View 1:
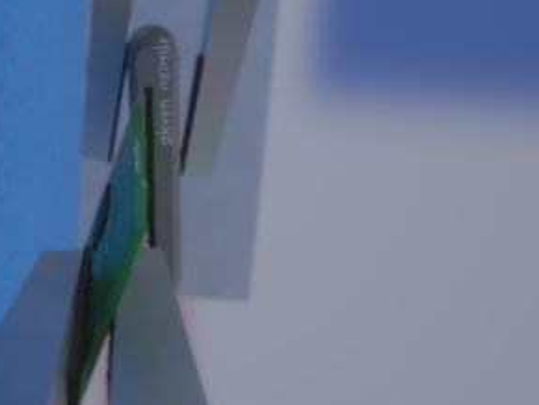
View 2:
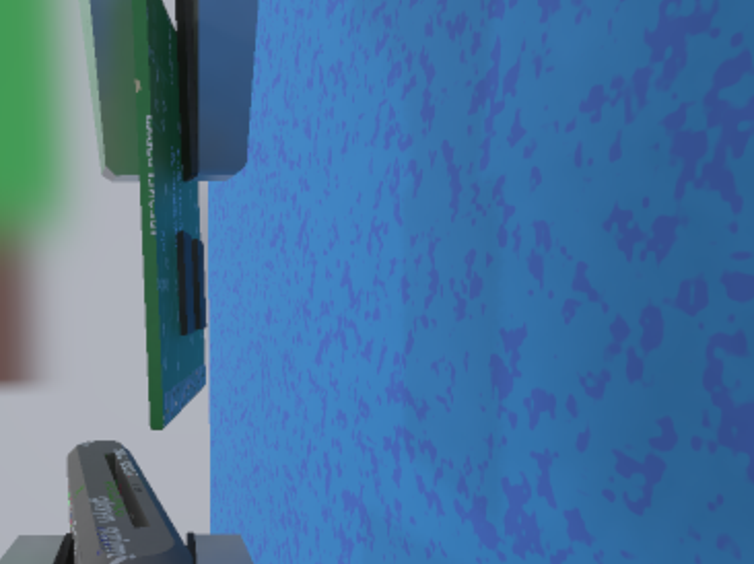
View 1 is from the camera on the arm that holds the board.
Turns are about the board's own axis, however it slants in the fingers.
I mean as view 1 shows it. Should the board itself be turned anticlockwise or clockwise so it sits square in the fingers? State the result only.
anticlockwise

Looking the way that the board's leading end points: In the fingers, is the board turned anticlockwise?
no
